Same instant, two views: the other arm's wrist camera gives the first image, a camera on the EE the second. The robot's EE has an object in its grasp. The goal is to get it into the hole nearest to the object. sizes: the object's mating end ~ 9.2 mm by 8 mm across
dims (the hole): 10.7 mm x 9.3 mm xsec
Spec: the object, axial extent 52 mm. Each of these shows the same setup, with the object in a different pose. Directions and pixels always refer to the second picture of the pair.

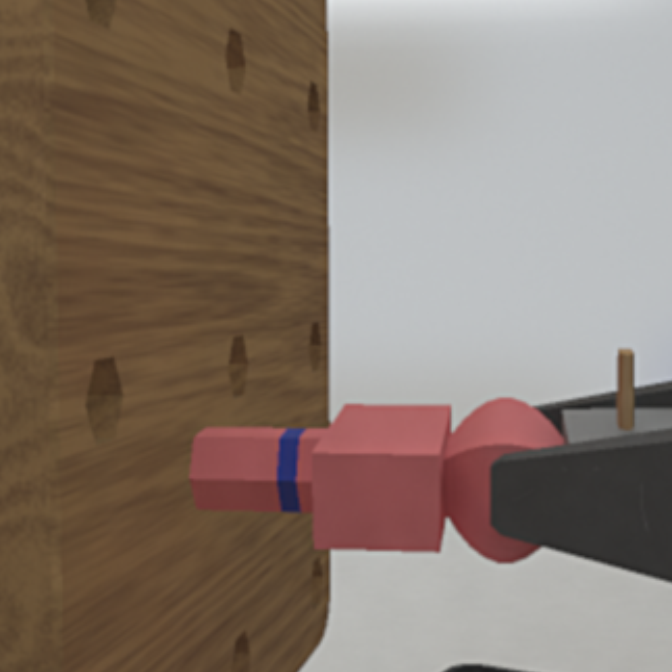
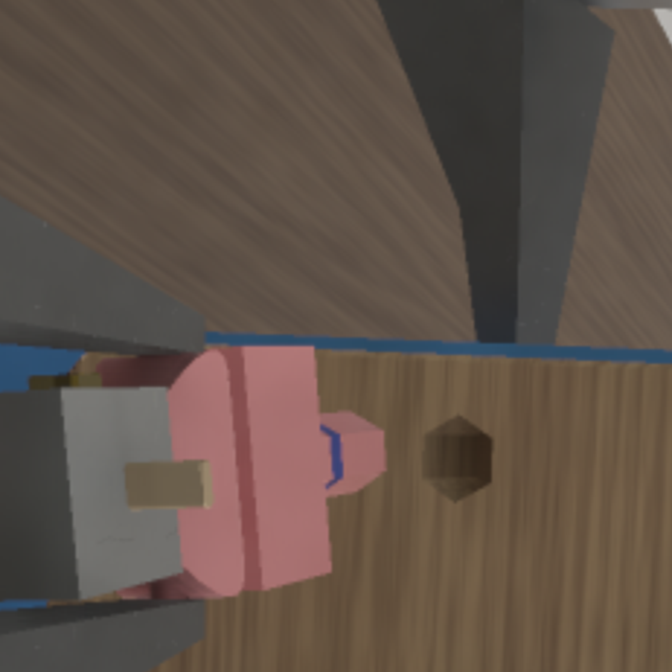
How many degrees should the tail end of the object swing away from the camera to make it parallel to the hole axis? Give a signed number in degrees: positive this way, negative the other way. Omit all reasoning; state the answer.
0

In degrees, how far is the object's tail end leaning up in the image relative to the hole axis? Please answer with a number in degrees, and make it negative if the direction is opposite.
-4

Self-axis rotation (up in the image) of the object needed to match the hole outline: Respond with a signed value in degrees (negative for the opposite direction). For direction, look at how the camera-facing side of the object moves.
-5

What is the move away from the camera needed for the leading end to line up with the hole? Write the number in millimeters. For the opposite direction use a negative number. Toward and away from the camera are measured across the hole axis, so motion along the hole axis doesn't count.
-7.1

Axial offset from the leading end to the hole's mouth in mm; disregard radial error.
11.1 mm

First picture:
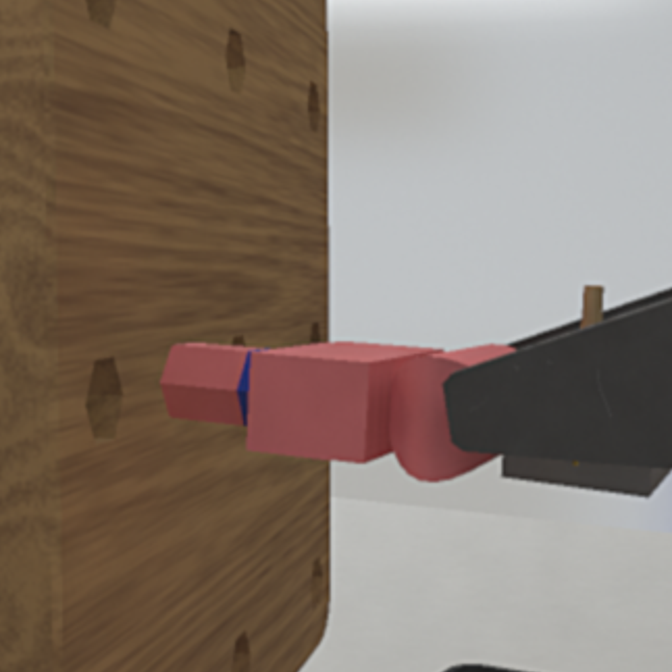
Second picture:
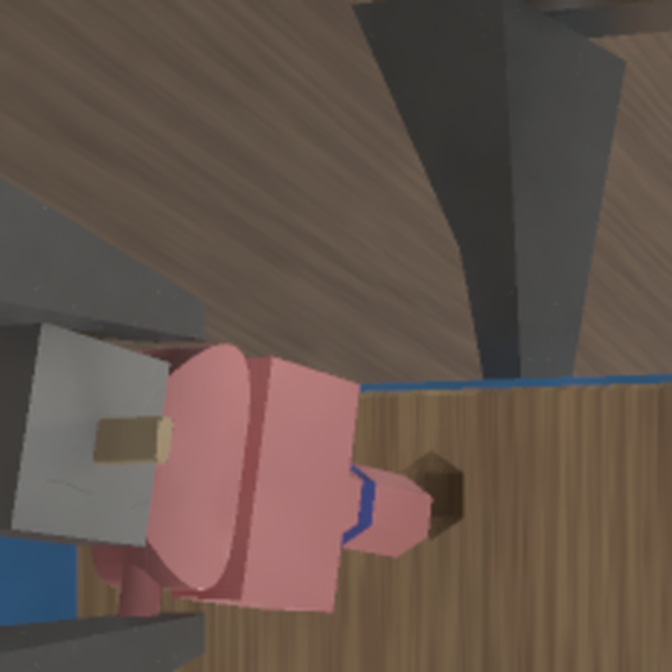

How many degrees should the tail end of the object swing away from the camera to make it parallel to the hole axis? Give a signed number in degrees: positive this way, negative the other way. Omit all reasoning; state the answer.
-3

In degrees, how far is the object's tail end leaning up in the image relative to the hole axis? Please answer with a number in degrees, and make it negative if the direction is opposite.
10

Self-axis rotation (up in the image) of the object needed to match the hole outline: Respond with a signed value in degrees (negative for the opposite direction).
0

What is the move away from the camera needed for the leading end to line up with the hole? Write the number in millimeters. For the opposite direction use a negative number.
2.1

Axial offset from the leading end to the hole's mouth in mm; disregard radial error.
7.9 mm

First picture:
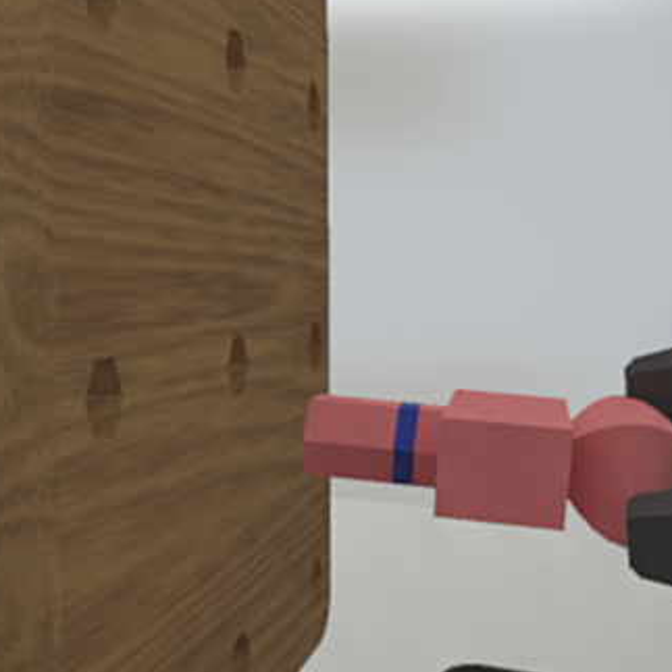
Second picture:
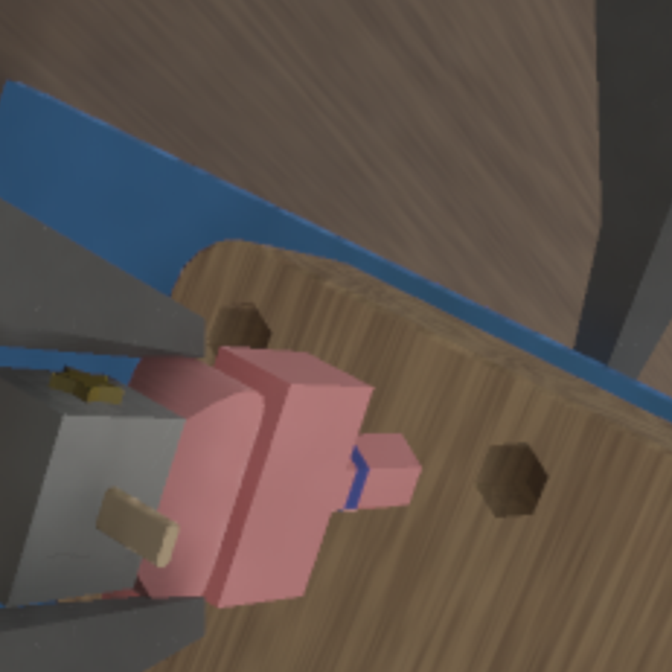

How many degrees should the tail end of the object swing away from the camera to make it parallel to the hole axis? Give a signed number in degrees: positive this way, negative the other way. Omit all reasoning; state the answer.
-6

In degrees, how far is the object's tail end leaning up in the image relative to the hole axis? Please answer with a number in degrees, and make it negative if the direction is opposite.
-1

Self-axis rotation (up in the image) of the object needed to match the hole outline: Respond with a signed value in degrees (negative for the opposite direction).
-1

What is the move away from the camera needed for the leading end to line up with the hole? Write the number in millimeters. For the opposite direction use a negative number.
-2.9

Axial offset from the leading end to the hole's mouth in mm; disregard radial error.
23.3 mm

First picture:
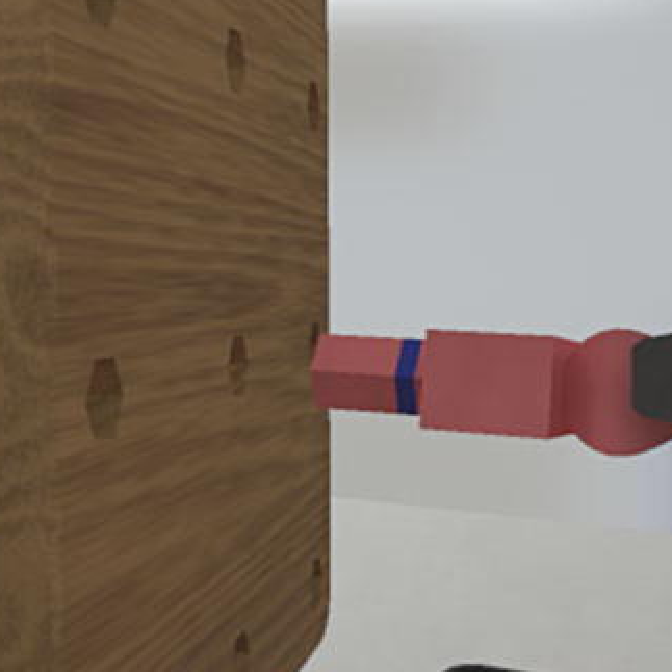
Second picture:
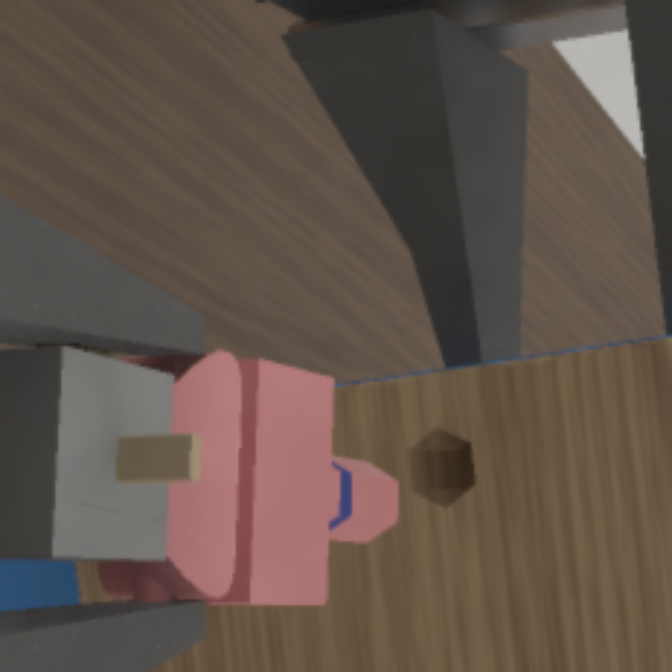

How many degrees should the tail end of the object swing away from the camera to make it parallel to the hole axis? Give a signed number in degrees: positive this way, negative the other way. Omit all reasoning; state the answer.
-3

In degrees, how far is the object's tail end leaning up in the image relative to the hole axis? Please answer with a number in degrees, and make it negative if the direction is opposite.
7

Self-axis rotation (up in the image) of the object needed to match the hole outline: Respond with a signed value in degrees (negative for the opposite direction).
5

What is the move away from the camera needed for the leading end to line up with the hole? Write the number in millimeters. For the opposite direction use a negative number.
3.4

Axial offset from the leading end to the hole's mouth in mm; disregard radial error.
24.0 mm

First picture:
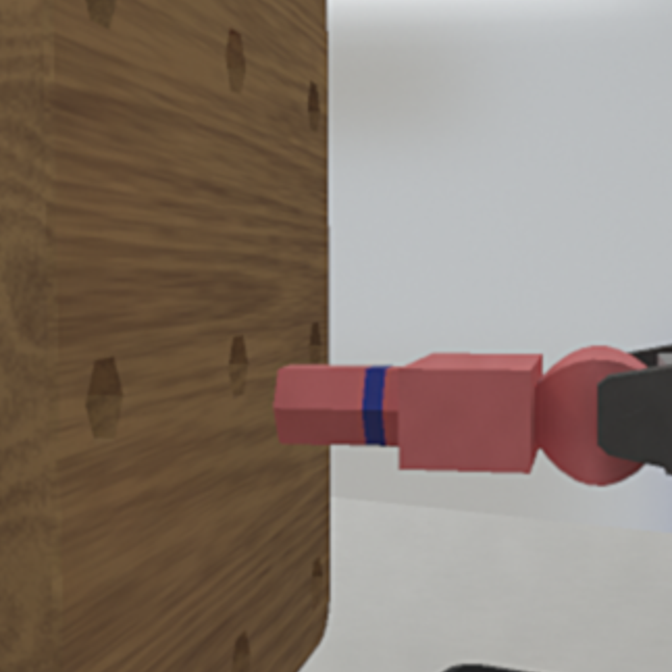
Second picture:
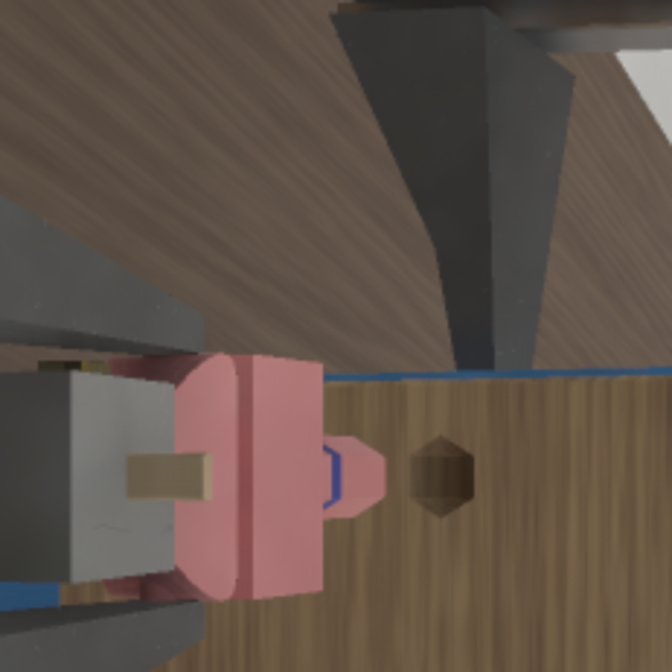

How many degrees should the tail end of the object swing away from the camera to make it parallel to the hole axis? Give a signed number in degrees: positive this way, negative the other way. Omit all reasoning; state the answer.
0

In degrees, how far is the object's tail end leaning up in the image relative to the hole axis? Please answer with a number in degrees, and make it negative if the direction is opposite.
0

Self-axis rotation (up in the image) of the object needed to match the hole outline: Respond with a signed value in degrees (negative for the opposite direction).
0

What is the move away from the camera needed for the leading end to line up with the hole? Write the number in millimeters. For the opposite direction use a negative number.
0.0

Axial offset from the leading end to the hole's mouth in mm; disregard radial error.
20.5 mm
